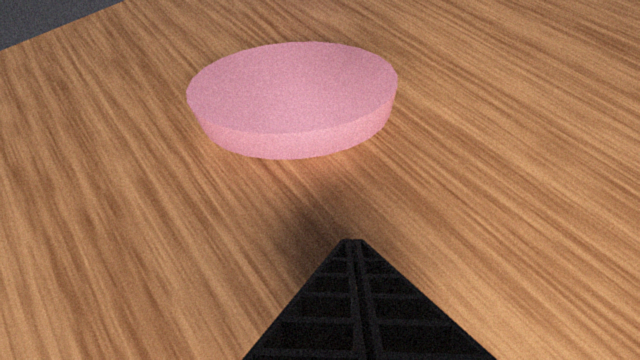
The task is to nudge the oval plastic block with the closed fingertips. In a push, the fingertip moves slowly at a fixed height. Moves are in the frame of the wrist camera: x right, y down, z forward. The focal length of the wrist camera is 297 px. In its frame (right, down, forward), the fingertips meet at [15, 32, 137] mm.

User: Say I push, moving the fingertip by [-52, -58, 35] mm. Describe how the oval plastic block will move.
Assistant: It slides, and turns clockwise by about 15° (seen from above).
